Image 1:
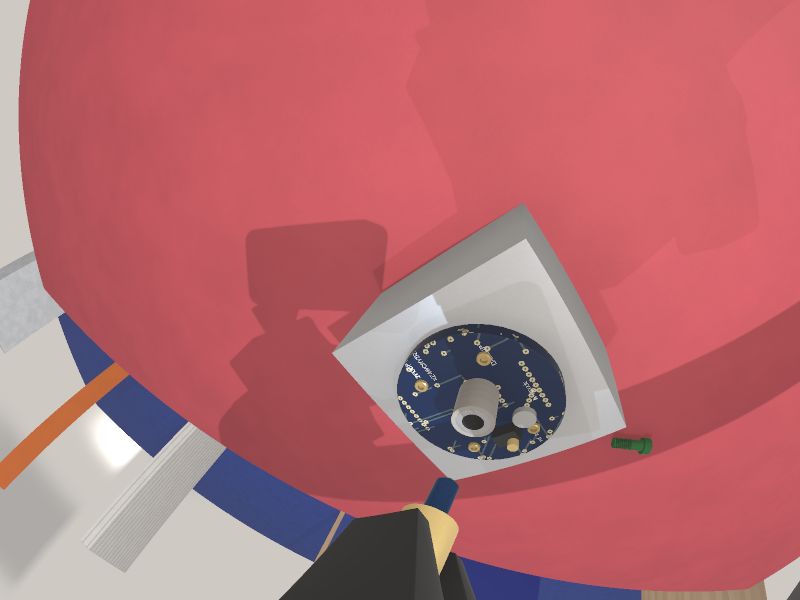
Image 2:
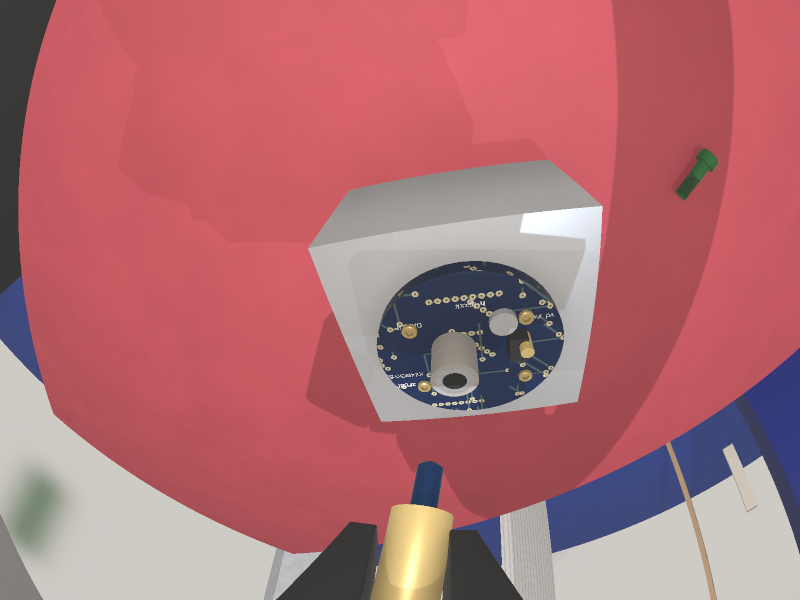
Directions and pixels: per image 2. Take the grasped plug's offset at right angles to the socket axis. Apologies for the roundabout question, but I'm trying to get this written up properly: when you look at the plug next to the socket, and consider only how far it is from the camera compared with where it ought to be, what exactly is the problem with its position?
It's too close to the camera

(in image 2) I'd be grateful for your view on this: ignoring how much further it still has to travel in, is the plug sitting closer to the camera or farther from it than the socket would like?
closer

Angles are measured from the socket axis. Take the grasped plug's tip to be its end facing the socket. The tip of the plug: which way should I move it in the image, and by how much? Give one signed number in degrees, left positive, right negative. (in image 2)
6°

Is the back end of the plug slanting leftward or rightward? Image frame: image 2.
It slants leftward.

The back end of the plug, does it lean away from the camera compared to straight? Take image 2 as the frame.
Yes

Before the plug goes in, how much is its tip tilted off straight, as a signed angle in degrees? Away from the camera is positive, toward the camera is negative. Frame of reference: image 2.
-4°

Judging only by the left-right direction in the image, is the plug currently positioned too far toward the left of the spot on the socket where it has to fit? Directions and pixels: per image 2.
Yes

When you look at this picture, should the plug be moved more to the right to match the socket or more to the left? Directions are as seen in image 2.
right

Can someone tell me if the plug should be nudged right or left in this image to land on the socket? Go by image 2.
It should be nudged right.
